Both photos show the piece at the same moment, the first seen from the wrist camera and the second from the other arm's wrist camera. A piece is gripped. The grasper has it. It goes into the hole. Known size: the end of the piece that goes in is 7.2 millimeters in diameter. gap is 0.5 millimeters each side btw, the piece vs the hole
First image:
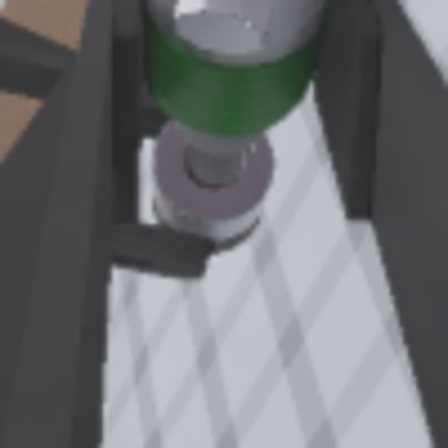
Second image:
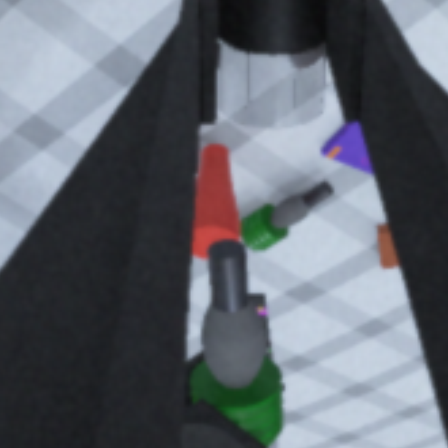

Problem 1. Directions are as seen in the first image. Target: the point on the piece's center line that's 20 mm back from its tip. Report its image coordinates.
[223, 98]
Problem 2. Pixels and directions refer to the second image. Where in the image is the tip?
[226, 248]
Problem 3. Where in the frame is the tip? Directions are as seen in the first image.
[216, 158]
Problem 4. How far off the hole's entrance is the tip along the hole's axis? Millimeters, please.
28.9 mm
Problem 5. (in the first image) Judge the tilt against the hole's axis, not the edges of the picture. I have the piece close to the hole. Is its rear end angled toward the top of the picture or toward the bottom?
Top
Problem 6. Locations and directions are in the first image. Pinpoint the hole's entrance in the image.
[213, 162]
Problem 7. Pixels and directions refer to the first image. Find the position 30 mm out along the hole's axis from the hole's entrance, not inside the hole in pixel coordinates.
[222, 97]
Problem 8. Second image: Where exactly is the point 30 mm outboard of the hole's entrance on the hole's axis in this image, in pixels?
[268, 255]
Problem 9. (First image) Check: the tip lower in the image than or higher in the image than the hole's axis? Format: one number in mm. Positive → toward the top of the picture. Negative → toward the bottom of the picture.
-7.6
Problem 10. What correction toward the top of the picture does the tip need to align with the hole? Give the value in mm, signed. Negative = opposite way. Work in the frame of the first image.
+7.6
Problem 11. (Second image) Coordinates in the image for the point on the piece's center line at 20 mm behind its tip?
[232, 332]
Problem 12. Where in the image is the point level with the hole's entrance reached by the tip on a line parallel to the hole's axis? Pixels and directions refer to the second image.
[226, 105]
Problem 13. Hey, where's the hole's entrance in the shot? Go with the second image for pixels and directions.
[271, 107]
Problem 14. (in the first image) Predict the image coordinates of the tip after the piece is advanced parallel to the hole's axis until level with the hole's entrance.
[208, 212]
